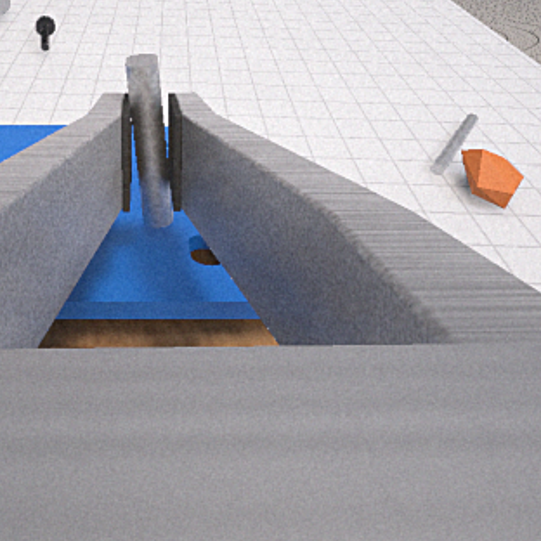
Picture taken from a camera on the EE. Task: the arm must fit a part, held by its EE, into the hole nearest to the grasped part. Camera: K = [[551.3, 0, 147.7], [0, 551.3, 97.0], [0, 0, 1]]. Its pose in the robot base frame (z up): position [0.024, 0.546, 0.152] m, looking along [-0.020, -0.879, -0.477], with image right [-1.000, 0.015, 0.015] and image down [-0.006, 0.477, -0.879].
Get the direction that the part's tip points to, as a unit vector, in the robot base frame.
[-0.11, 0.21, -0.97]

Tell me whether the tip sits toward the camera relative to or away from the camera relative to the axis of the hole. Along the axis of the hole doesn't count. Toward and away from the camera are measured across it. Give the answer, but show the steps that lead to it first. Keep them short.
Tip at x=158, y=213, hole at x=207, y=249
Gap along the axis ≈ 7.1 mm
Pushed straight in, it lands at x=157, y=237
Its miss has a component of 9.9 px away from the camera
Scale that way ≈ 1.7 px/mm
Offset = 9.9 / 1.7 = 5.8 mm
=> Away

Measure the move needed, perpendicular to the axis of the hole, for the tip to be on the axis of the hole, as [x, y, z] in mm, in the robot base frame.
[-13.3, 6.8, 2.0]

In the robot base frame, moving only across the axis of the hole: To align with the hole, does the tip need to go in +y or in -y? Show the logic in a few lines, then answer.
Move right ≈ 13.9 mm, along [-1.00, 0.09, 0.03]
Move away from the camera ≈ -5.8 mm, along [-0.09, -0.96, -0.28]
y: 13.9 × 0.09 + -5.8 × -0.96 = 6.8 mm
=> +y

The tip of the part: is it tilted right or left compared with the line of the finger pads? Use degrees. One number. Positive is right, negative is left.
+6

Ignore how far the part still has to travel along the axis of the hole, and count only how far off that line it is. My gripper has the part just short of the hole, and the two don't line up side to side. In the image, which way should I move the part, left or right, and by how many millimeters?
Right, 13.9 mm

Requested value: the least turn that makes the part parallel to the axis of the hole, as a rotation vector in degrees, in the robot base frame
[4, -6, -2]

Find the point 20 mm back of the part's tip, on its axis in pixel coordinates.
x=150, y=146

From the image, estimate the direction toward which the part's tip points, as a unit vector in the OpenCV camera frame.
[0.10, 0.96, 0.28]

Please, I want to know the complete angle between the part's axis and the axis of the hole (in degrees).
7
